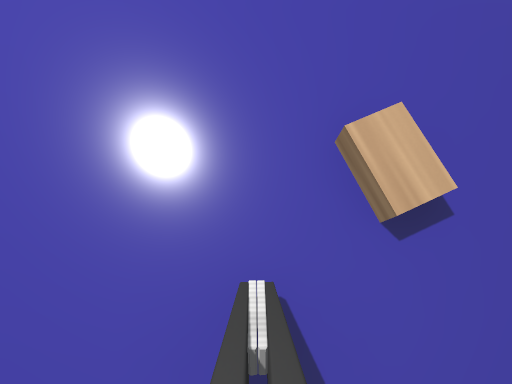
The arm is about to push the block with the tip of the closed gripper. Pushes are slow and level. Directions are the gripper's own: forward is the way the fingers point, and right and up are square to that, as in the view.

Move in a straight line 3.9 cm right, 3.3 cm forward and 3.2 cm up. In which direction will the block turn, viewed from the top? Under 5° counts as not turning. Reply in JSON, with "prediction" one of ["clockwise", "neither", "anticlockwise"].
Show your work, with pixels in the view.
The push goes from (256, 293) to (363, 156).
In the view, it goes mostly up.
The center of mass is at (390, 162).
The push's line passes left of the center of mass.
Pushing up, left of the center of mass, turns it clockwise.
Answer: {"prediction": "clockwise"}

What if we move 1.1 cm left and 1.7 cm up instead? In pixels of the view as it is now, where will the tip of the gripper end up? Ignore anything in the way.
(218, 252)

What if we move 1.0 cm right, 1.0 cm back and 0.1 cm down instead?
(290, 321)
